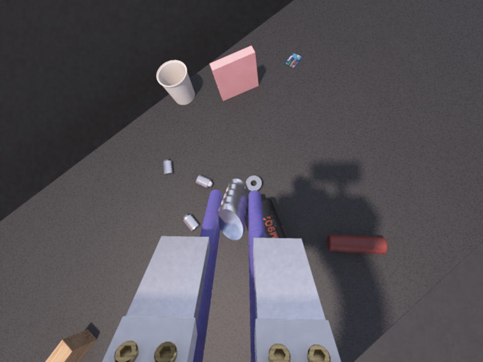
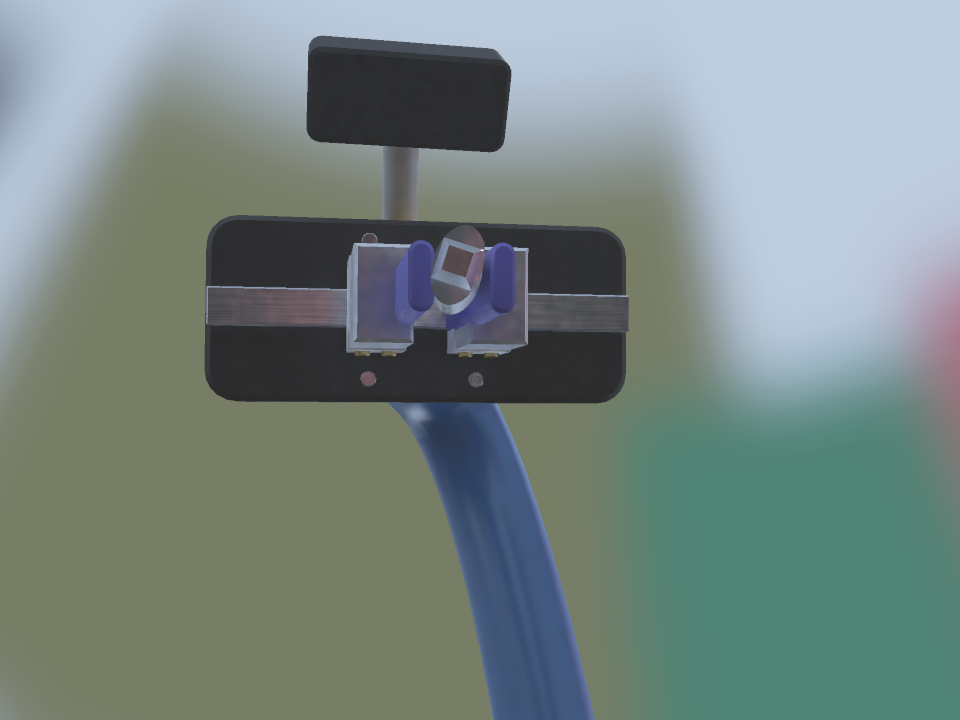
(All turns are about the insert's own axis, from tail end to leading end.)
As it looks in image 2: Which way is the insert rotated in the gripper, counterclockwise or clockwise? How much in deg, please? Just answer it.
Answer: Clockwise, 18 degrees

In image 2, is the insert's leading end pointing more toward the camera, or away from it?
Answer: Toward

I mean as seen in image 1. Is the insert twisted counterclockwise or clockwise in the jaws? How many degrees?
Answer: Counterclockwise, 18 degrees
